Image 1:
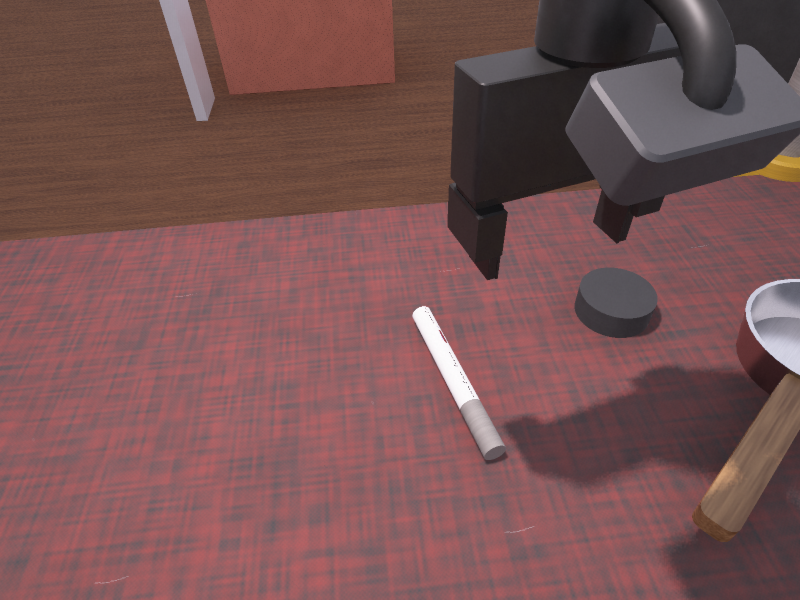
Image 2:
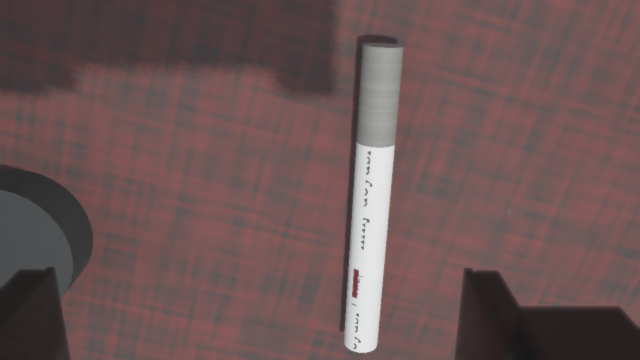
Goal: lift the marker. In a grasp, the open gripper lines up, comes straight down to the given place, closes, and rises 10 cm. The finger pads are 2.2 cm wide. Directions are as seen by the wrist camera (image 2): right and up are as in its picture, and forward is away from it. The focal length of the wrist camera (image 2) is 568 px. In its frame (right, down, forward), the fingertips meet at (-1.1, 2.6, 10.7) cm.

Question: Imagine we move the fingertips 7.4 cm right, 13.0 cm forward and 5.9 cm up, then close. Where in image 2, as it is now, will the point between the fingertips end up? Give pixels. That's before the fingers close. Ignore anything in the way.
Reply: (471, 99)

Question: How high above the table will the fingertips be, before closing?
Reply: 0.4 cm

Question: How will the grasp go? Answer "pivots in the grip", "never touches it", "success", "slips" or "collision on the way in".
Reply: collision on the way in

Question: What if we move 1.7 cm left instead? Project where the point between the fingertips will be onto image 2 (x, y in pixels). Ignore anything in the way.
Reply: (170, 318)

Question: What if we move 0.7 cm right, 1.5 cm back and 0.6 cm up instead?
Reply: (292, 304)

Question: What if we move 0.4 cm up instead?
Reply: (261, 296)
